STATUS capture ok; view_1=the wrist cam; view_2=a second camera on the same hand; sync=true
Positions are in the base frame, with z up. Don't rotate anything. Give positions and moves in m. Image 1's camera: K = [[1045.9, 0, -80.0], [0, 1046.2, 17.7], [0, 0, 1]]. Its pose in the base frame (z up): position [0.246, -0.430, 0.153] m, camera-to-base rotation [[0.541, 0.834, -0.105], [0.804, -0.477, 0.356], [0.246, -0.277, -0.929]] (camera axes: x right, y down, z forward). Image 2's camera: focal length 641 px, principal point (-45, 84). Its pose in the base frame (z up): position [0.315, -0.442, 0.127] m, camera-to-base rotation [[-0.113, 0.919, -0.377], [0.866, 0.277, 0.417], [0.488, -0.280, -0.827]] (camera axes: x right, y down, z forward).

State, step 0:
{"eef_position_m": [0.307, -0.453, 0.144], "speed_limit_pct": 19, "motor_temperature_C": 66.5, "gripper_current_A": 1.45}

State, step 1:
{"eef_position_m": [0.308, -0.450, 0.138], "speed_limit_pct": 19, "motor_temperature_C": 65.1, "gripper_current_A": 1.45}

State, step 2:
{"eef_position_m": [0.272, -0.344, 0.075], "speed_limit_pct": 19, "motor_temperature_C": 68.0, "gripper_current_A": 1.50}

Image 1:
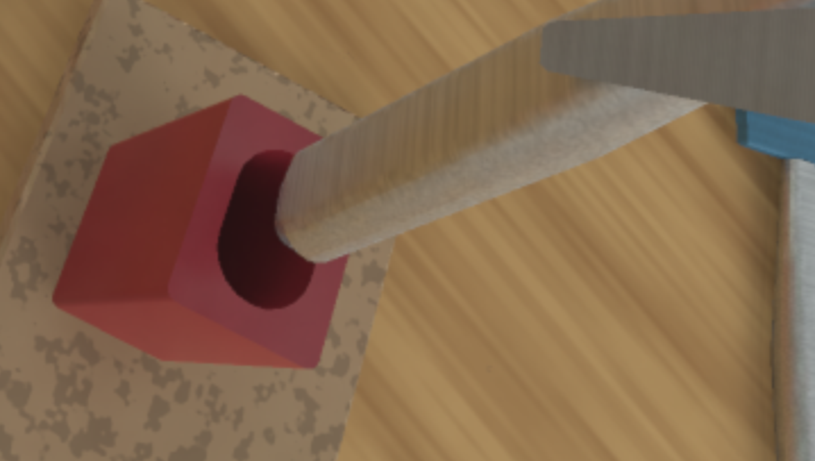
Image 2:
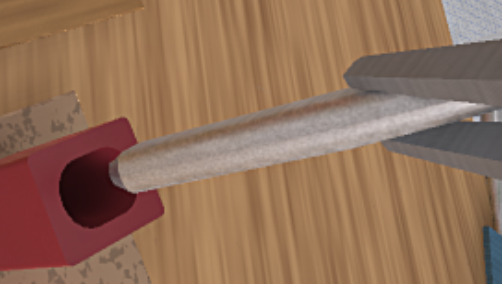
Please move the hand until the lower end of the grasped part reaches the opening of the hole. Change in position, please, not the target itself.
[0.002, 0.001, -0.007]
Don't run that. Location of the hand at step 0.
[0.307, -0.453, 0.144]
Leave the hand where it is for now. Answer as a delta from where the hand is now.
[0.000, 0.000, 0.000]
